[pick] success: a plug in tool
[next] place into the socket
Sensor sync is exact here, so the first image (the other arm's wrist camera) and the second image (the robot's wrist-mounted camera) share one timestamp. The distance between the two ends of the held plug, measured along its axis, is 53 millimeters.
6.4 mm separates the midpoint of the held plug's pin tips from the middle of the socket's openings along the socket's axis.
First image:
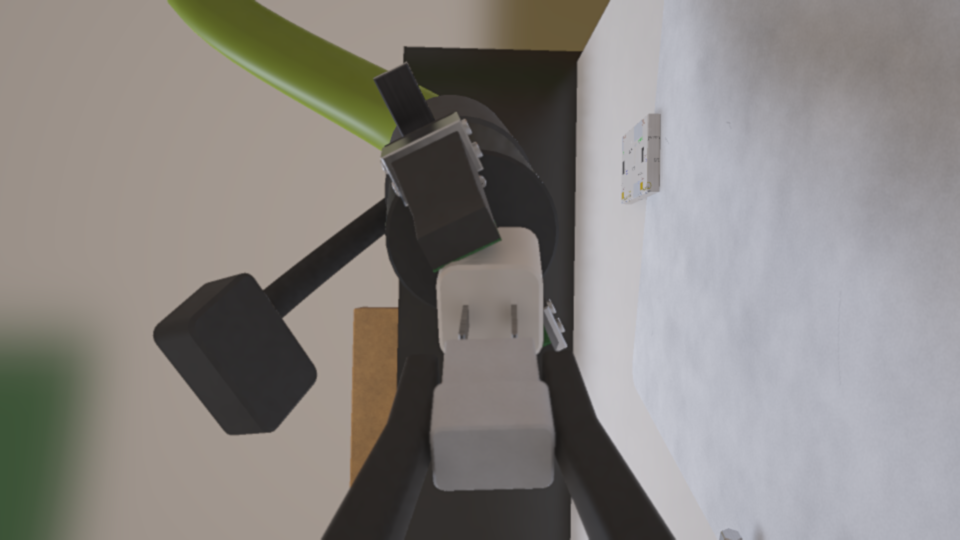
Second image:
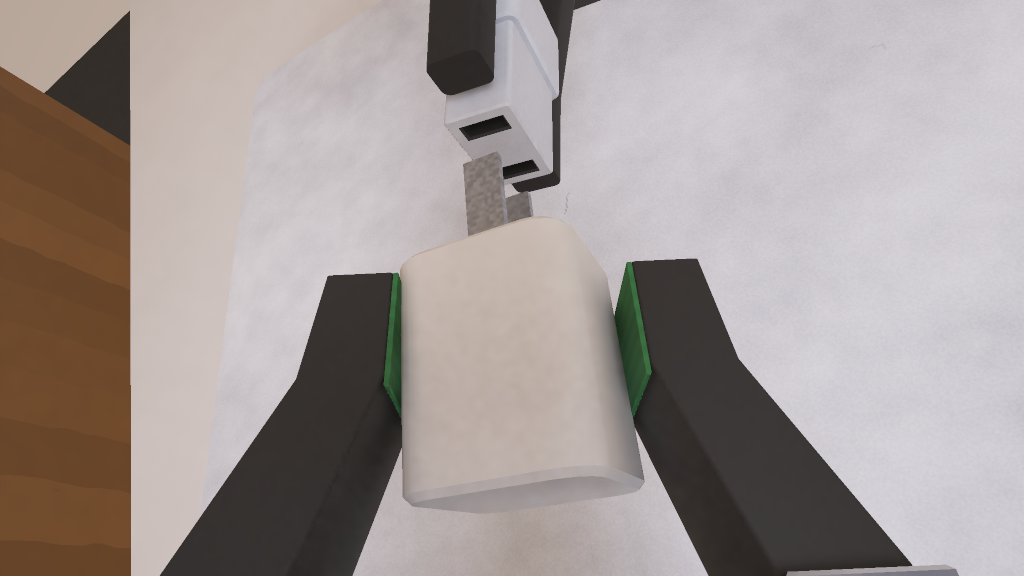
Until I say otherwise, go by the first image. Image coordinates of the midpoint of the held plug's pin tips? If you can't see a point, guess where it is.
(488, 345)
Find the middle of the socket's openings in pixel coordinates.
(490, 360)
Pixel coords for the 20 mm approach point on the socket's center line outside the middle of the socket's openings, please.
(488, 318)
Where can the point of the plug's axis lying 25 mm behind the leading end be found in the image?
(490, 305)
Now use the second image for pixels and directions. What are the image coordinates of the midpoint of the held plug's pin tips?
(498, 178)
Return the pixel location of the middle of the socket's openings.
(501, 150)
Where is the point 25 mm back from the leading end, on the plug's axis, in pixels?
(511, 309)
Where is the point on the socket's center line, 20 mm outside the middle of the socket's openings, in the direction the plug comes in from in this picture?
(498, 247)
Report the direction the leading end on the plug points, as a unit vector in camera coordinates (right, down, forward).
[-0.09, -0.89, 0.44]
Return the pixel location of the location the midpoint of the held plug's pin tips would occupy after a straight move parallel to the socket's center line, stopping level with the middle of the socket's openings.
(499, 149)
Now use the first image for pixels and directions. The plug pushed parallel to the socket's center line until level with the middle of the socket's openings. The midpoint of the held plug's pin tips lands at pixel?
(488, 360)
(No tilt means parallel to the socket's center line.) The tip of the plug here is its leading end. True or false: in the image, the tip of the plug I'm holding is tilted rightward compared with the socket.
False
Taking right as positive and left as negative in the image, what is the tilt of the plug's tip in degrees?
-2°
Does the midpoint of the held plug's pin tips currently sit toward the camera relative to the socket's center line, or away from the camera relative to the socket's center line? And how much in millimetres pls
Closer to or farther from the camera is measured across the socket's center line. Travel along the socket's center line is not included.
0 mm
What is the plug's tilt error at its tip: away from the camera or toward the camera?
The tip is off by 6° toward the camera.
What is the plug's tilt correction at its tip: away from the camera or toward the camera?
The tip needs 6° away from the camera.
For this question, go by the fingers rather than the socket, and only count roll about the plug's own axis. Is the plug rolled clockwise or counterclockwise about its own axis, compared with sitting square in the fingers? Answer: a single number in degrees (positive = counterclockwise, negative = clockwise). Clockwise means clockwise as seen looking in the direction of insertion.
+23
